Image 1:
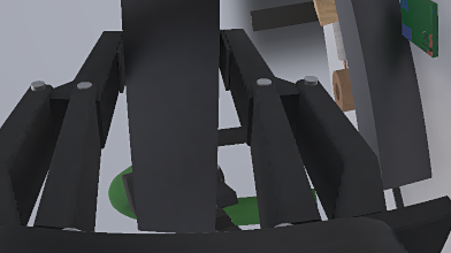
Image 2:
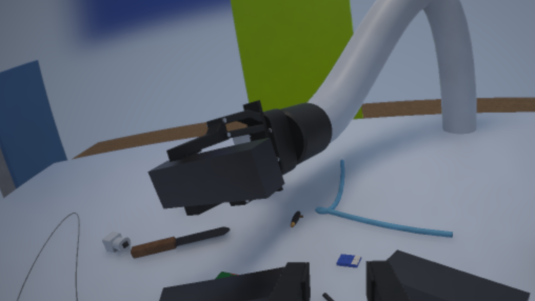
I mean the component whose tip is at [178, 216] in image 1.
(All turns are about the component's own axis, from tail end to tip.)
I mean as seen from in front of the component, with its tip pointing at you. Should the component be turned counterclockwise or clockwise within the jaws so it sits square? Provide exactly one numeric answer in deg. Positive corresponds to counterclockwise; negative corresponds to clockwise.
-6
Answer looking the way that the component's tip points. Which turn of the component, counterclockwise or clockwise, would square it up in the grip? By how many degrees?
6° counterclockwise
